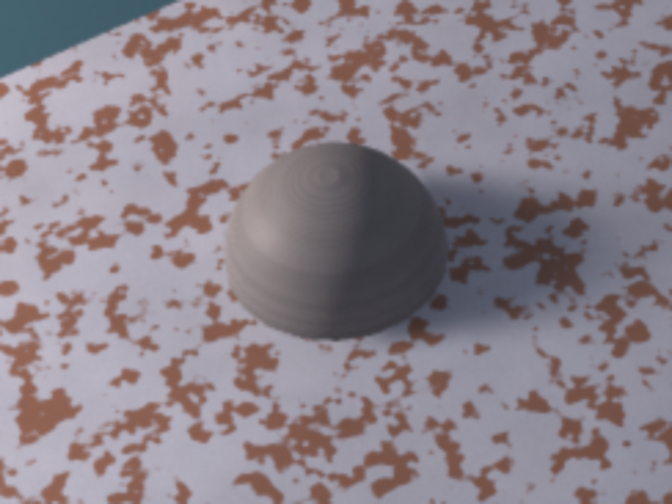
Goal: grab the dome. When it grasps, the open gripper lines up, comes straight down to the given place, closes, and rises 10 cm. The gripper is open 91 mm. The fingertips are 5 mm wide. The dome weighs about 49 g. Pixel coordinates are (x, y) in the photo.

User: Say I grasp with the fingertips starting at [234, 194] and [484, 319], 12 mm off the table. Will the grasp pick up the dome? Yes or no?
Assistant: Yes
